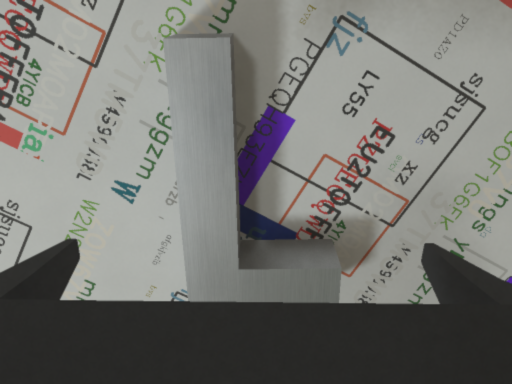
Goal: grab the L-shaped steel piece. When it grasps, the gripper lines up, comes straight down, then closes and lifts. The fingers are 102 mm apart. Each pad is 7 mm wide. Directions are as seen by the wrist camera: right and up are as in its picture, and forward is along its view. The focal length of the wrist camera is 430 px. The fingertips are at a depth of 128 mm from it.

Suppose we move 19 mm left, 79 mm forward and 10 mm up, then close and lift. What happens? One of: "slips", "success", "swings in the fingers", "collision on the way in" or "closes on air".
success

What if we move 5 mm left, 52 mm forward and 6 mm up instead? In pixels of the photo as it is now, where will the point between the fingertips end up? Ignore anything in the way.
[241, 218]

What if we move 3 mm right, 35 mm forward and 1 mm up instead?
[260, 233]

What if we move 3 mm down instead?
[251, 259]

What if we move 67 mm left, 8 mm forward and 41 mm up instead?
[38, 117]
